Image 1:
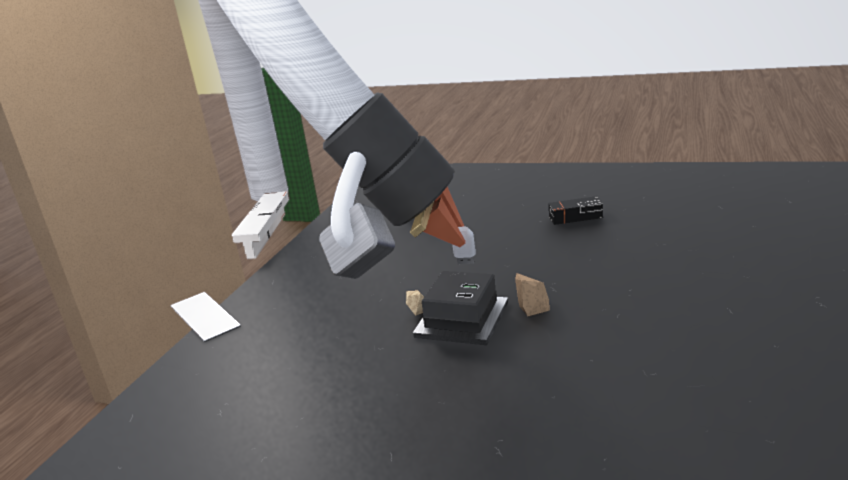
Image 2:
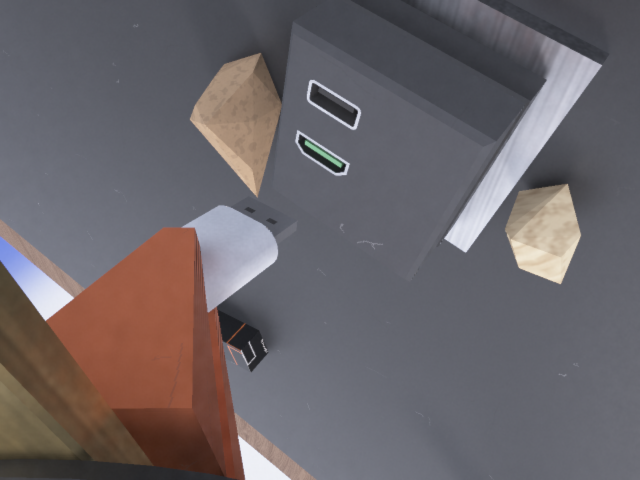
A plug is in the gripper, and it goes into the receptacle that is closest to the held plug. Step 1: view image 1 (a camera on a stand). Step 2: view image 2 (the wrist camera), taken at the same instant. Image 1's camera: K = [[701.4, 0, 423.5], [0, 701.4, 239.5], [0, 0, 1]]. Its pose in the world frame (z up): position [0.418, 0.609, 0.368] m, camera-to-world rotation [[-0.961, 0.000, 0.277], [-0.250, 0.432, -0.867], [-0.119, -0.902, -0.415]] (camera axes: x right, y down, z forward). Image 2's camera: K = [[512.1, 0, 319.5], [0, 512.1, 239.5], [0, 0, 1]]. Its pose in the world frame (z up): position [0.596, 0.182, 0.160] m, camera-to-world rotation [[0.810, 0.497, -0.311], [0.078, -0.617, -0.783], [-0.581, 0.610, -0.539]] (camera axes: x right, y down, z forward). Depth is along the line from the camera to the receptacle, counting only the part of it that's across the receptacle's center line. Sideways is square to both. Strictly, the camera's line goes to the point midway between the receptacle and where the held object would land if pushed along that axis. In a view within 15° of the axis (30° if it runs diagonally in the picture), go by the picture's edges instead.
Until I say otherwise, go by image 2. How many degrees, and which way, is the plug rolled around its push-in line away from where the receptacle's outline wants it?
13.1° counterclockwise.
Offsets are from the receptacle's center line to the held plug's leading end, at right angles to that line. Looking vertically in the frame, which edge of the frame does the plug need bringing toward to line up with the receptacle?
The top edge
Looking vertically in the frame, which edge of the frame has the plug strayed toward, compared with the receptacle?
The bottom edge
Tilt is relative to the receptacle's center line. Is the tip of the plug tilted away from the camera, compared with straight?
Yes
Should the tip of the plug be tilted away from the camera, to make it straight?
No
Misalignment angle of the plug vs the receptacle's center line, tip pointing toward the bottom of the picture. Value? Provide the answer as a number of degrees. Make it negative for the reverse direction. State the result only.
7.1
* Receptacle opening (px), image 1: [470, 285]
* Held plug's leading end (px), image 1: [466, 262]
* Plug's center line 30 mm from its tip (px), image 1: [462, 234]
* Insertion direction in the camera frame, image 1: [0.12, 0.90, 0.42]
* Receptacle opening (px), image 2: [321, 155]
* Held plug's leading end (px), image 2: [272, 215]
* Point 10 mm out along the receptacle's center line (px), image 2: [296, 177]
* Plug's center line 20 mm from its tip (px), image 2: [209, 257]
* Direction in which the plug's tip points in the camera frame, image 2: [0.57, -0.45, 0.68]
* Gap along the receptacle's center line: 21 mm
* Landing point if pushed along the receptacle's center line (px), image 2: [327, 165]
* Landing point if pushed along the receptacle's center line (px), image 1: [468, 284]
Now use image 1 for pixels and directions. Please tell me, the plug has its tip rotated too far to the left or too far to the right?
Too far to the right.
